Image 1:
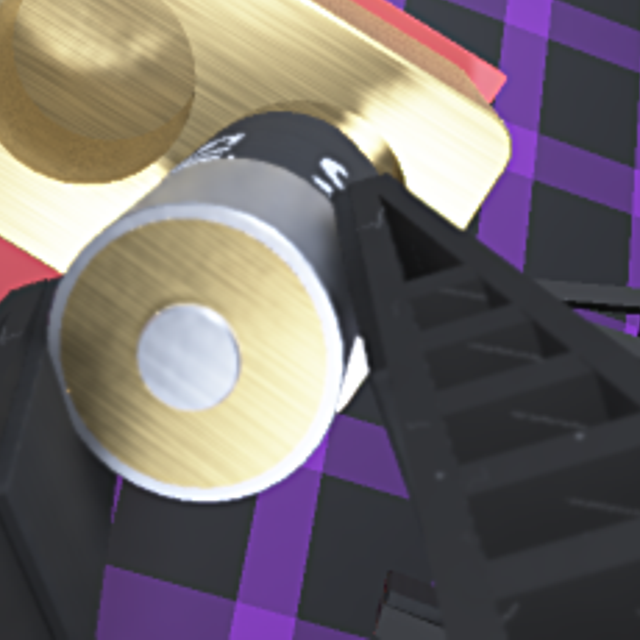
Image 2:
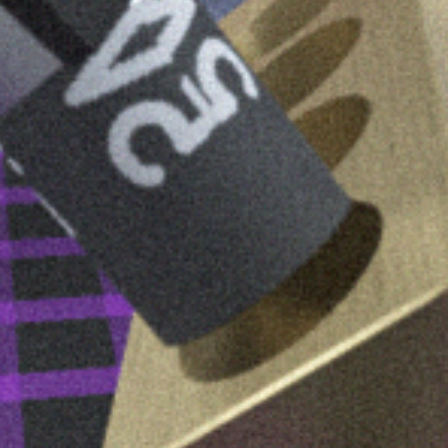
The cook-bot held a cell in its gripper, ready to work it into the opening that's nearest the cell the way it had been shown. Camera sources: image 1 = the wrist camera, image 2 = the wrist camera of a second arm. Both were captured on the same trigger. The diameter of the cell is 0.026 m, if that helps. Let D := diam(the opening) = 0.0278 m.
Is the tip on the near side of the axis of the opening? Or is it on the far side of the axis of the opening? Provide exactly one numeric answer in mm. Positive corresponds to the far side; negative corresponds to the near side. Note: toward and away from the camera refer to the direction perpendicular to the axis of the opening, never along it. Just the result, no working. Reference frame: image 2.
2.0

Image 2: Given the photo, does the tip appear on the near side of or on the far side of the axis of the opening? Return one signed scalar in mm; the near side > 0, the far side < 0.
-2.0

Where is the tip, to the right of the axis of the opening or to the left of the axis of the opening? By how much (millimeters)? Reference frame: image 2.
Left, 0.5 mm
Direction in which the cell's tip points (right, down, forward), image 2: [0.63, 0.74, 0.23]
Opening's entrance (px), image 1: [299, 208]
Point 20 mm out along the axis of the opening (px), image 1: [303, 264]
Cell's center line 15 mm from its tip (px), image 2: [170, 166]
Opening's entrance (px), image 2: [276, 289]
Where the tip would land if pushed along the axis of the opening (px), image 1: [283, 209]
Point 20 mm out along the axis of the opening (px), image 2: [159, 153]

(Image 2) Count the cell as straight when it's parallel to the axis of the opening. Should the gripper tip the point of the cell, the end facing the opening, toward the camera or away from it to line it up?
Away from it

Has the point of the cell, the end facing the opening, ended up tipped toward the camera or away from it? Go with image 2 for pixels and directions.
Toward the camera
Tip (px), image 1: [283, 214]
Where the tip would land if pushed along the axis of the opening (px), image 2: [268, 286]
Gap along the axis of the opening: 2.2 mm
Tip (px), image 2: [256, 272]
